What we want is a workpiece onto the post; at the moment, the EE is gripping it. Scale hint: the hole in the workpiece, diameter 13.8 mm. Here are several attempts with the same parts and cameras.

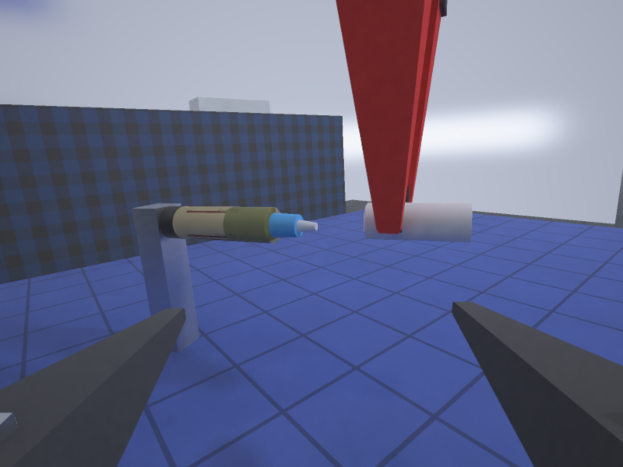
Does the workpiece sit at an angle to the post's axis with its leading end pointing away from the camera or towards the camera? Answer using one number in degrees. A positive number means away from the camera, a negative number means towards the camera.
-1
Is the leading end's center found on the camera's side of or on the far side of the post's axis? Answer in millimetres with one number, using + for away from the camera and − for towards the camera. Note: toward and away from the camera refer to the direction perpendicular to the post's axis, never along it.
4.6
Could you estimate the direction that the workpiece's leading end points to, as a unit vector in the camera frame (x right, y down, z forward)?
[-0.93, -0.03, 0.37]
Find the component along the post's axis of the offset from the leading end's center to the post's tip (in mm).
25.3

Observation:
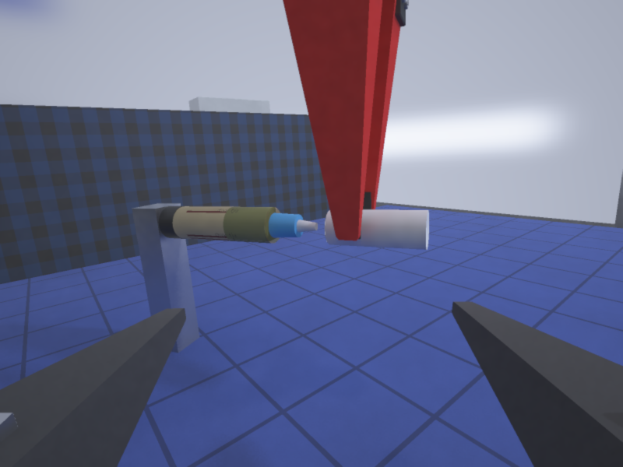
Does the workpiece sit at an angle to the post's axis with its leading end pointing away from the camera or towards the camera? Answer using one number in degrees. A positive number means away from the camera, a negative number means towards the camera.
0
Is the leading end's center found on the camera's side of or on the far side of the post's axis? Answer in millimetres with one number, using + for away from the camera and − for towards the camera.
0.0
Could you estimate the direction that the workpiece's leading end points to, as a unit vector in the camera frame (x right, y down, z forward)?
[-0.92, -0.03, 0.38]
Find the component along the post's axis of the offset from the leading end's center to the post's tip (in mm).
7.6

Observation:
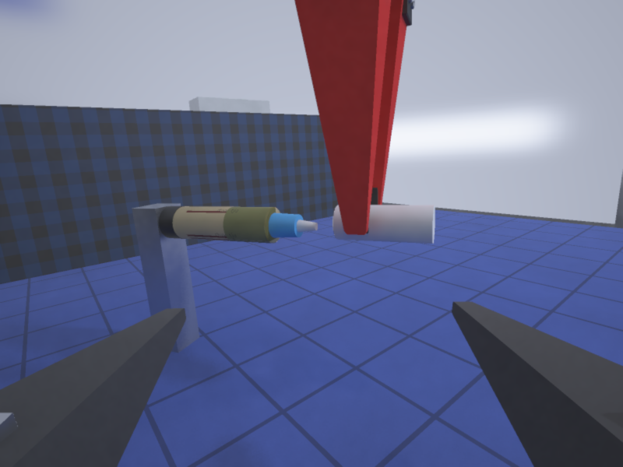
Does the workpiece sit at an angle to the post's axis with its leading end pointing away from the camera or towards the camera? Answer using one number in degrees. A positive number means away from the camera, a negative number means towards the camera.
0
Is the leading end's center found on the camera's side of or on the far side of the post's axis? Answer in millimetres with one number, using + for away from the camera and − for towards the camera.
5.0
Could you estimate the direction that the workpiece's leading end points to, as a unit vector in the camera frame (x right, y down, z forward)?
[-0.92, -0.03, 0.38]
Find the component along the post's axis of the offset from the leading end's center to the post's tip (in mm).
9.9

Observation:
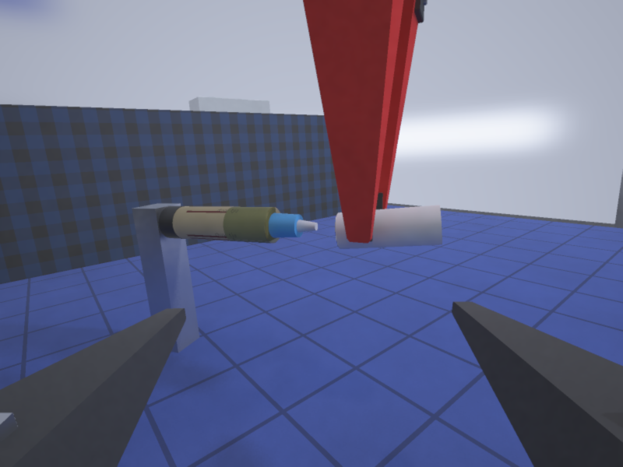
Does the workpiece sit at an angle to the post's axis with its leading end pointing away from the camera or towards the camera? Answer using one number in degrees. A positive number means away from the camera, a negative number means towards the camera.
-4
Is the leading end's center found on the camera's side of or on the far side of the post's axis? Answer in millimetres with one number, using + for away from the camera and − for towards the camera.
-3.0
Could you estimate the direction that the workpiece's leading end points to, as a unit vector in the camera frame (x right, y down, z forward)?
[-0.95, 0.06, 0.32]
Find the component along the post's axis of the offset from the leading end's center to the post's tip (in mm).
13.4

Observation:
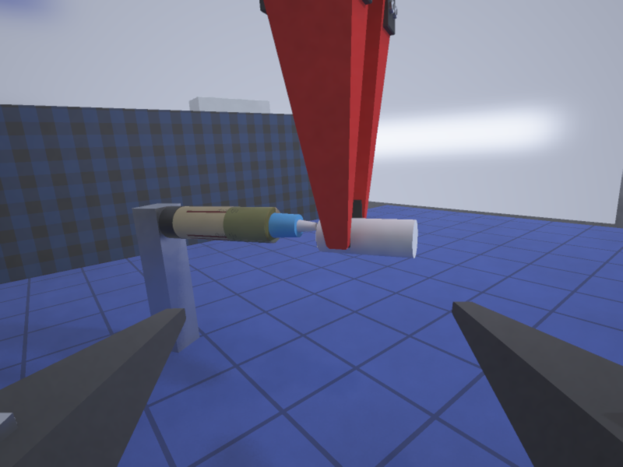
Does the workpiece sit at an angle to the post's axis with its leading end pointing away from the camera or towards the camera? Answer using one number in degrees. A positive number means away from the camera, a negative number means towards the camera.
1
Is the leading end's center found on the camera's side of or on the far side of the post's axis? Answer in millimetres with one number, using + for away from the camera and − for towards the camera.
3.0
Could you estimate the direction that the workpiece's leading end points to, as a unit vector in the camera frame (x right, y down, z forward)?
[-0.92, -0.04, 0.40]
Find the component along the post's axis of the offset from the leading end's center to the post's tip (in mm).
2.2

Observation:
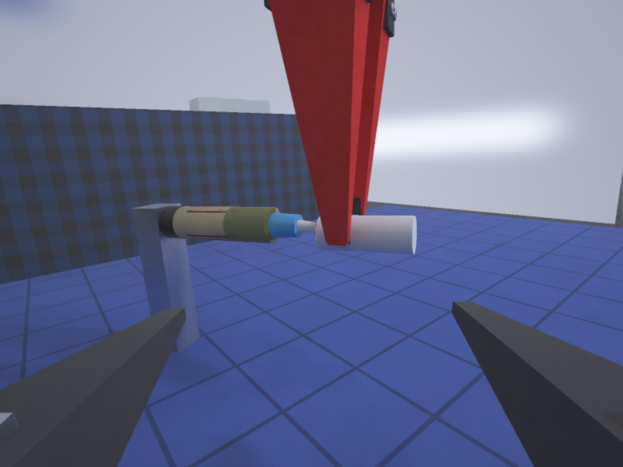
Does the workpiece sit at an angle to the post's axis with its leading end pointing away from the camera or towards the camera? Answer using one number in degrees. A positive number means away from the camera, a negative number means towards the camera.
0
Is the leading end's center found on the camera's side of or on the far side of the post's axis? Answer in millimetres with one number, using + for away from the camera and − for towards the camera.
2.8
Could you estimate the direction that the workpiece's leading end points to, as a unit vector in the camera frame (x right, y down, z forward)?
[-0.92, -0.03, 0.39]
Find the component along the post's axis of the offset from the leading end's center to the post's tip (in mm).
1.8

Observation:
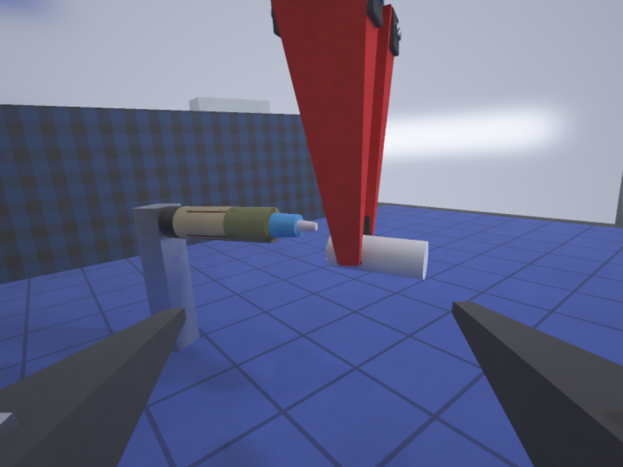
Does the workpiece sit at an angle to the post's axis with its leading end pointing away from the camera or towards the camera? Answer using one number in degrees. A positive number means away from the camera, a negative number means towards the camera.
1
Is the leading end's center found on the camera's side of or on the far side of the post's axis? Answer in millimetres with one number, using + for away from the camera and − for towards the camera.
5.4
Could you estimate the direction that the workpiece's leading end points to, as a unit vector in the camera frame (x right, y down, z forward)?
[-0.91, -0.09, 0.40]
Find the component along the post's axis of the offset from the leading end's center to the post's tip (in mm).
7.1

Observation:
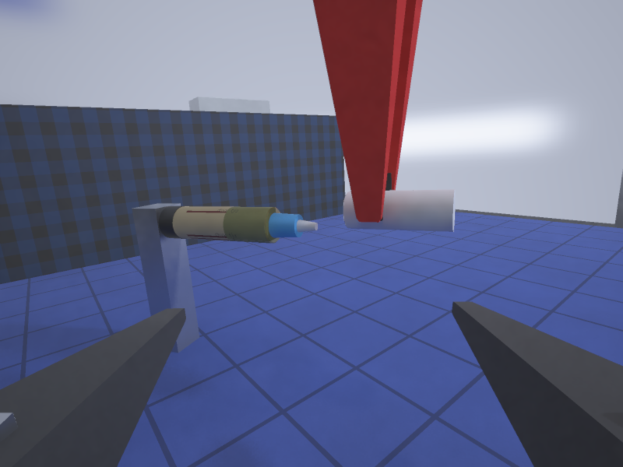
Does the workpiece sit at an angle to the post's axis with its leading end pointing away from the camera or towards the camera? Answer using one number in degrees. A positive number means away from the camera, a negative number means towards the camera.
2
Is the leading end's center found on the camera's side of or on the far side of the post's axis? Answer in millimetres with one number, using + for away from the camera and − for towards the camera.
-4.4
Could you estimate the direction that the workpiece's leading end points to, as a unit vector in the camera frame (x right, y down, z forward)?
[-0.91, -0.03, 0.42]
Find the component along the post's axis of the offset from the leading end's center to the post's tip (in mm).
18.3
